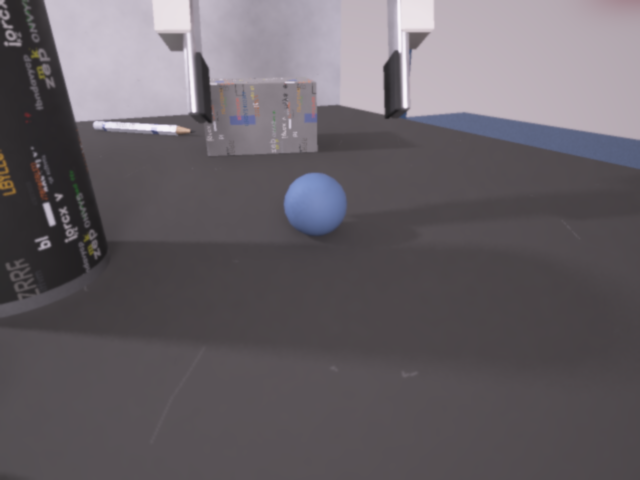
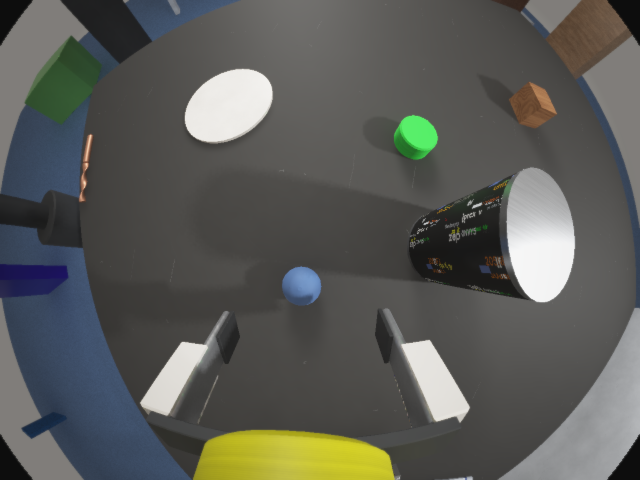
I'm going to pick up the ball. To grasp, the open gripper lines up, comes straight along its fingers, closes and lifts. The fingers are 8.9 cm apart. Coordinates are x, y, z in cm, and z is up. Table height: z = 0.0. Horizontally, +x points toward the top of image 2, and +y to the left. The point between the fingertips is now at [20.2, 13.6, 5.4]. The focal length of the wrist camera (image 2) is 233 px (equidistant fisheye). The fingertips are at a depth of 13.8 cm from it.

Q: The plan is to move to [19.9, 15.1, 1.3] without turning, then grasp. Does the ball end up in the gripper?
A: No.
